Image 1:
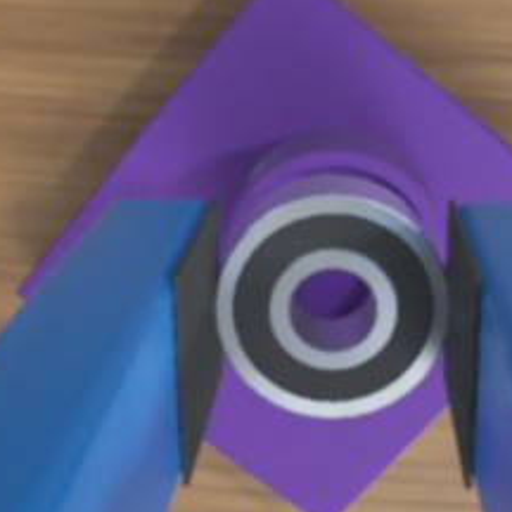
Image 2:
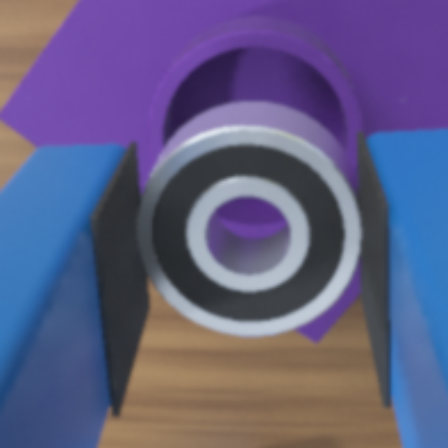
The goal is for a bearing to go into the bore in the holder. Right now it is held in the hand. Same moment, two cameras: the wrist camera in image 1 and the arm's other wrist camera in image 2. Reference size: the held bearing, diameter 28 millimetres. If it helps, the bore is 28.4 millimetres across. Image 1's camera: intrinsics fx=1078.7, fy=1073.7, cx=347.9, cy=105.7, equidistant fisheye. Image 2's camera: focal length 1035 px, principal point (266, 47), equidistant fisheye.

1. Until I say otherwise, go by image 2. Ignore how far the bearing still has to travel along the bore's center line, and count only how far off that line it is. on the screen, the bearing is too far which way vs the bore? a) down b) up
a
